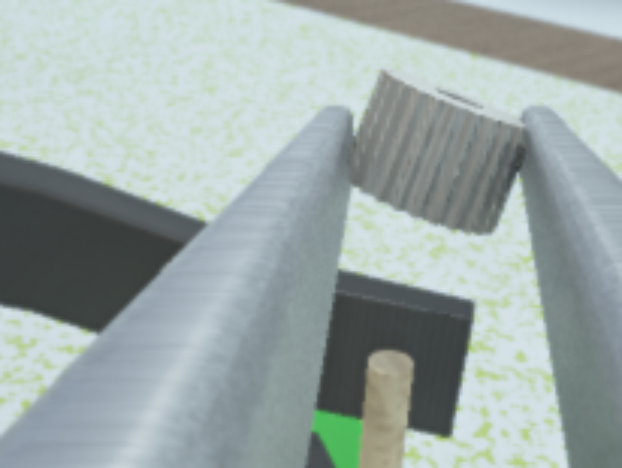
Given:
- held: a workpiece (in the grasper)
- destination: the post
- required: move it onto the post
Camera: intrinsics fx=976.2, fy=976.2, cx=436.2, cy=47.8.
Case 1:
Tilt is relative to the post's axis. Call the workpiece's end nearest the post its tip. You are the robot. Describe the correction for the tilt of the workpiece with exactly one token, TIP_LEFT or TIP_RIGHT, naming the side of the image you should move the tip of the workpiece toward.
TIP_RIGHT

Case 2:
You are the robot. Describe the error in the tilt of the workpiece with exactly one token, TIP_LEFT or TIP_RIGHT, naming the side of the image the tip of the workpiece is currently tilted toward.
TIP_LEFT

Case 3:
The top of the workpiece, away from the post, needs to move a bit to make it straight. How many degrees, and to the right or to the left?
15.4° to the left

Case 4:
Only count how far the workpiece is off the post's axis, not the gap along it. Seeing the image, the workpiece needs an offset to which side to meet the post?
The left

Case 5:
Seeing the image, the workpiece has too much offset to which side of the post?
The right

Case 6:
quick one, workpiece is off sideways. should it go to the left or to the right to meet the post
to the left

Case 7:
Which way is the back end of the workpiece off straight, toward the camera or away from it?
Away from the camera, by 10.3°.

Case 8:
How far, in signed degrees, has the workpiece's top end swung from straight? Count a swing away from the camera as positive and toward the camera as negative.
+10.3°
